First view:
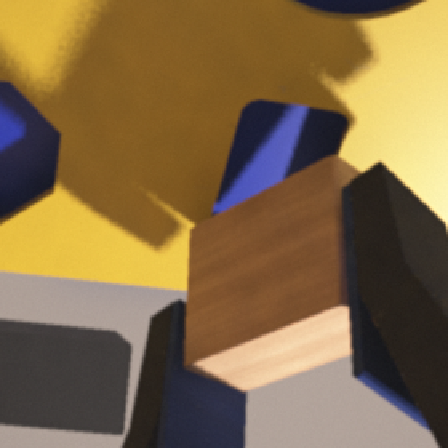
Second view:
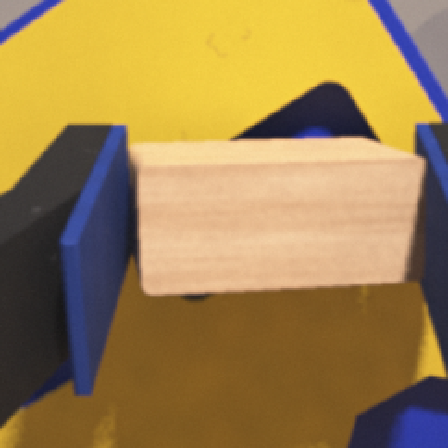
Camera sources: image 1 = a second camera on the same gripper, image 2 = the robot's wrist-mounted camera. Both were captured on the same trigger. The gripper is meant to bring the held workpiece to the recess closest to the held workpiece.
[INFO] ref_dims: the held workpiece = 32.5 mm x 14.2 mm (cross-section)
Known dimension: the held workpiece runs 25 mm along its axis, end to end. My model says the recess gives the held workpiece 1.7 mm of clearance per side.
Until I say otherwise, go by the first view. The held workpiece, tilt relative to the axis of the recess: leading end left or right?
right
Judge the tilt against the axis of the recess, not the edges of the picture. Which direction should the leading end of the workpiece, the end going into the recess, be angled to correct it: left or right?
left
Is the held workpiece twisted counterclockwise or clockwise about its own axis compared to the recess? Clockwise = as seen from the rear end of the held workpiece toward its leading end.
clockwise
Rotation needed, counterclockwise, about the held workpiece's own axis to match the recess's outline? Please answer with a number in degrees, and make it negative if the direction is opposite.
32.8
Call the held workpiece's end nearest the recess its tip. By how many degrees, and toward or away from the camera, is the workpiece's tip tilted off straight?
14.4 degrees, toward the camera.
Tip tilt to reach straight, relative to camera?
14.4° away from the camera.
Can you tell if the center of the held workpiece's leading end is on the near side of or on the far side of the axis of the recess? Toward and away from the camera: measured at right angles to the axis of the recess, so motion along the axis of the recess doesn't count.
far side
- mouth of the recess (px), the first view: [272, 190]
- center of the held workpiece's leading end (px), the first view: [285, 211]
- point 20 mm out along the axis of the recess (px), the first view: [282, 277]
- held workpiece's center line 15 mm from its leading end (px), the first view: [286, 292]
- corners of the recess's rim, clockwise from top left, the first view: [244, 96], [354, 114], [295, 270], [199, 259]
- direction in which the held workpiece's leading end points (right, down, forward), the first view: [-0.02, -0.90, 0.44]
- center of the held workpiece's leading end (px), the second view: [250, 193]
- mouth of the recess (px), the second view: [260, 195]
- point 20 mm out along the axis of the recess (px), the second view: [249, 242]
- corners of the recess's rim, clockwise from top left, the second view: [118, 209], [337, 72], [405, 181], [188, 309]
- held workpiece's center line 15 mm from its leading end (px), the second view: [270, 211]
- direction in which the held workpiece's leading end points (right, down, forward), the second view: [-0.15, -0.12, 0.98]
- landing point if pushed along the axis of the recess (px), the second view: [253, 184]
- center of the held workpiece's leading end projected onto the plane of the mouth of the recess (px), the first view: [282, 192]
